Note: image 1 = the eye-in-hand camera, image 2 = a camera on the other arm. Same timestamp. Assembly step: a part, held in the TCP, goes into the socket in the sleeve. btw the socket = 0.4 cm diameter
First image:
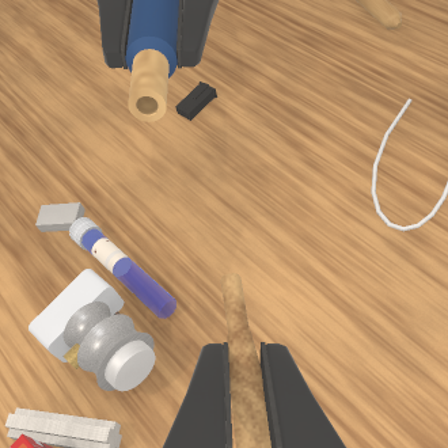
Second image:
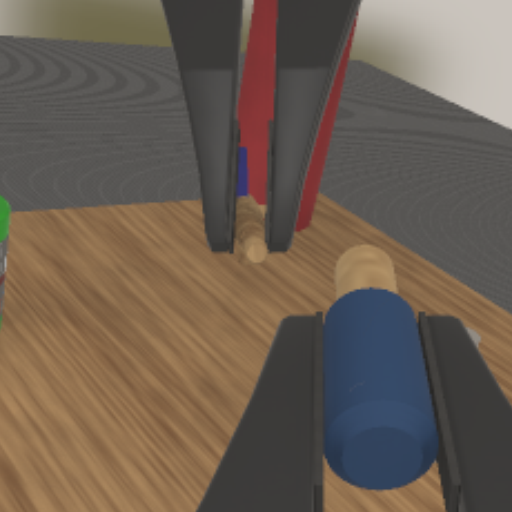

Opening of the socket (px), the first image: (147,106)
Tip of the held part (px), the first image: (230,276)
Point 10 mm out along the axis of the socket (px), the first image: (143,145)
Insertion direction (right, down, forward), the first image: [0.02, -0.88, 0.48]
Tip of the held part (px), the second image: (257,253)
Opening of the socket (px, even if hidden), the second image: (364,271)
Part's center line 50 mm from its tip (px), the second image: (240,203)
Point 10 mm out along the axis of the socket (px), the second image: (361,235)
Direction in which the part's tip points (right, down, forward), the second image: [0.14, 0.25, -0.96]
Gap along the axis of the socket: 29.3 mm
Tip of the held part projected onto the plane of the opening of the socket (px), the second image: (242,357)
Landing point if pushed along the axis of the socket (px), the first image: (228,156)
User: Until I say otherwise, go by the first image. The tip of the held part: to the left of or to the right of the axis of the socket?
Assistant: Right
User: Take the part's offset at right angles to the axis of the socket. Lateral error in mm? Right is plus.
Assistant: 16.0 mm
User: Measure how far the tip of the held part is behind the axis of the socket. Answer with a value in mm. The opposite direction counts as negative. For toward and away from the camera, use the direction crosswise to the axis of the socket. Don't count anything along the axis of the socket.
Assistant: 11.3
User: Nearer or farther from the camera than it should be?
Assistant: farther
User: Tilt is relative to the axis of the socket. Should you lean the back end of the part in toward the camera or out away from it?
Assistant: toward
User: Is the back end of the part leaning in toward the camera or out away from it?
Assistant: away
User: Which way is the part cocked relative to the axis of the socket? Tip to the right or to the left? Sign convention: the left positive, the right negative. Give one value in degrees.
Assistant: 9
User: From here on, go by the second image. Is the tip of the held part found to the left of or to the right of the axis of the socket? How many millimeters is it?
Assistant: Left, 14.7 mm
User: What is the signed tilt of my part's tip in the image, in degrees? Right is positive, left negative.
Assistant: 7°
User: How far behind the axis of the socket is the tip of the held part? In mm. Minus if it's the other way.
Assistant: 13.0
